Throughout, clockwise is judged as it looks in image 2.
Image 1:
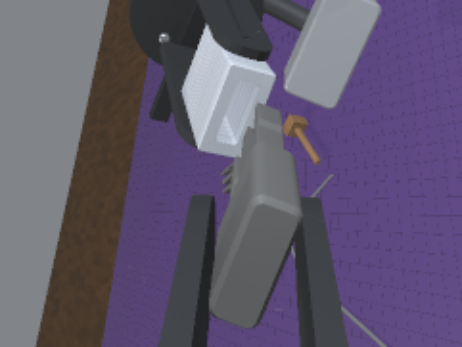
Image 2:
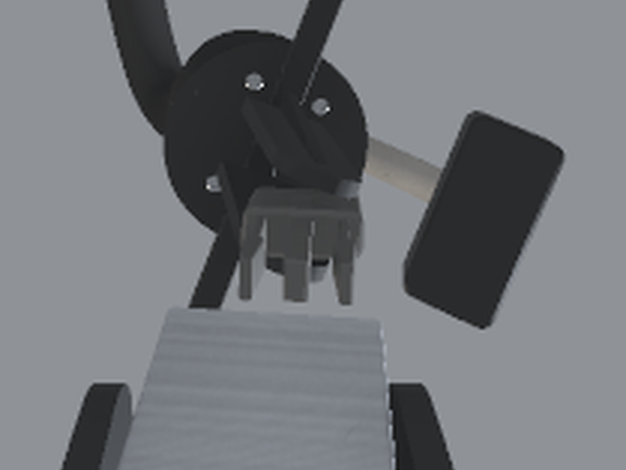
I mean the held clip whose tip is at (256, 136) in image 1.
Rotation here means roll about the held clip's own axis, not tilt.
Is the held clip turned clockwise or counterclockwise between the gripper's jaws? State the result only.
Counterclockwise

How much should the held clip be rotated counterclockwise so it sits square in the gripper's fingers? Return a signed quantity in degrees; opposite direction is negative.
-20

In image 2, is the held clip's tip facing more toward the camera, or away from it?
Toward
